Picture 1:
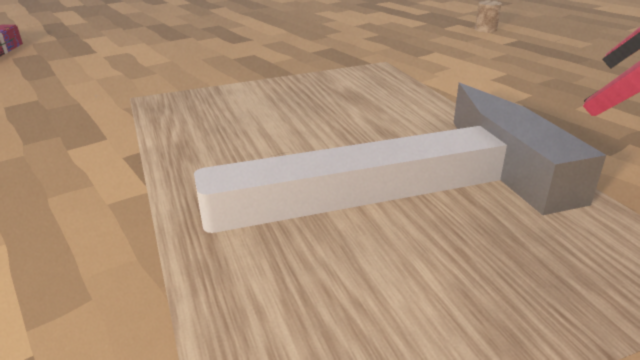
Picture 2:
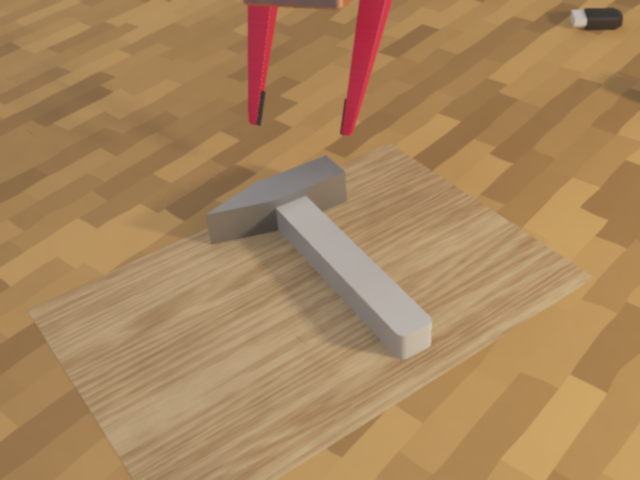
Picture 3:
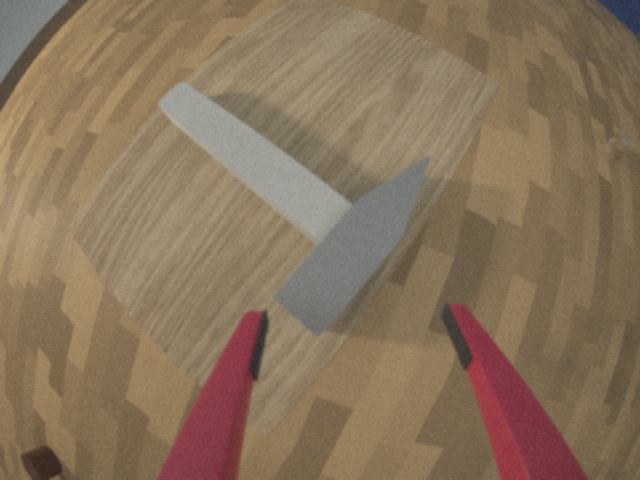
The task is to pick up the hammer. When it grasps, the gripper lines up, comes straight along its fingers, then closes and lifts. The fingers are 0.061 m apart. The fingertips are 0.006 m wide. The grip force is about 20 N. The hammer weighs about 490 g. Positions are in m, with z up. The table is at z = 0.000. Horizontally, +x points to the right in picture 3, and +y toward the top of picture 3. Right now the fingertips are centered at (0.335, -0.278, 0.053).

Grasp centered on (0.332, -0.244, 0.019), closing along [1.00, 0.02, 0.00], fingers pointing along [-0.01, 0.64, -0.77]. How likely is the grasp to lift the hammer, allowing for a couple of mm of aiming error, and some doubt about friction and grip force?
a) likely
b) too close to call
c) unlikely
b
